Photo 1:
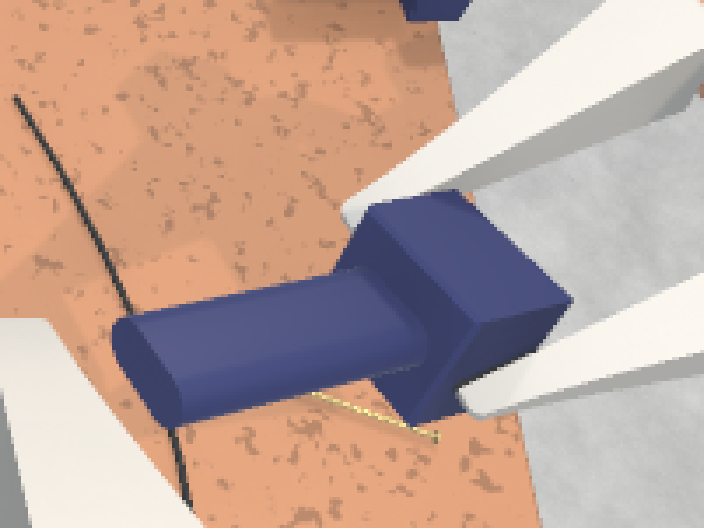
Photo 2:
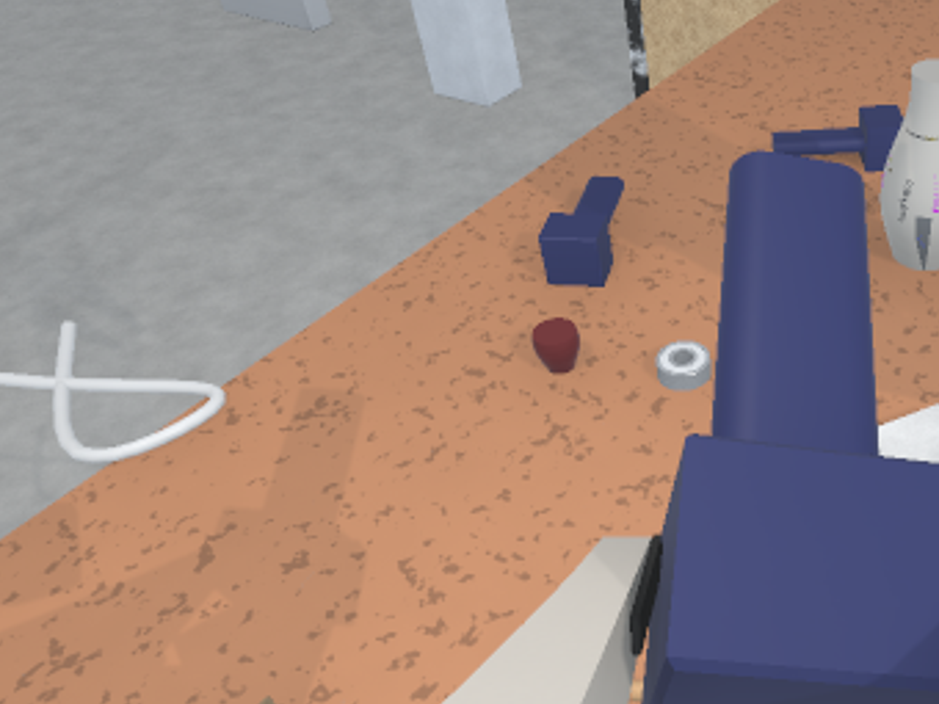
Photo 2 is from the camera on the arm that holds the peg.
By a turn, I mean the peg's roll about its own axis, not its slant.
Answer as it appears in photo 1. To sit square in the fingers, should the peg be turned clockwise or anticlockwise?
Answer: Clockwise
